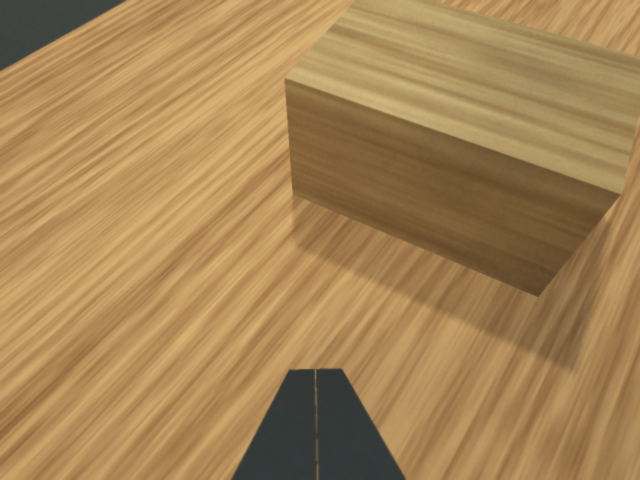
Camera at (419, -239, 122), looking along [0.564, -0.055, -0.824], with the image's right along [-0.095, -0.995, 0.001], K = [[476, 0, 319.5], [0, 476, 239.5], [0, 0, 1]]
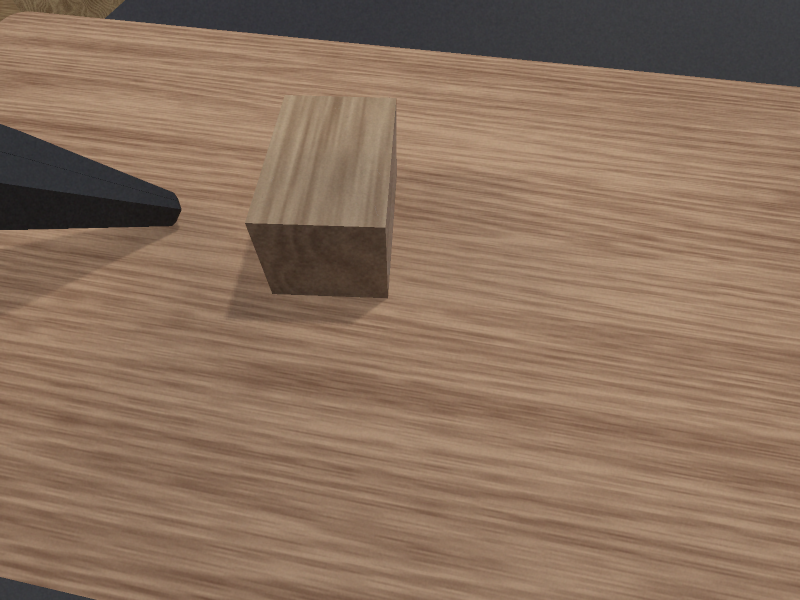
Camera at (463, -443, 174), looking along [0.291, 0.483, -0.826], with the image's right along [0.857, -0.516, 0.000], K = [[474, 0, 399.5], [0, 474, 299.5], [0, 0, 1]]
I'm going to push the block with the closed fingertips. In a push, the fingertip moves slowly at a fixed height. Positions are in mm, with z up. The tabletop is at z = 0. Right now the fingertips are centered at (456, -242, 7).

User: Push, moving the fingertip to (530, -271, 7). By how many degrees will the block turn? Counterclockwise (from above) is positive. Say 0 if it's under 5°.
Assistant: -26

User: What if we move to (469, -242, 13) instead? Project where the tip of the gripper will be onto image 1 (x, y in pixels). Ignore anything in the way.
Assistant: (312, 322)

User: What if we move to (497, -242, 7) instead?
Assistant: (303, 244)
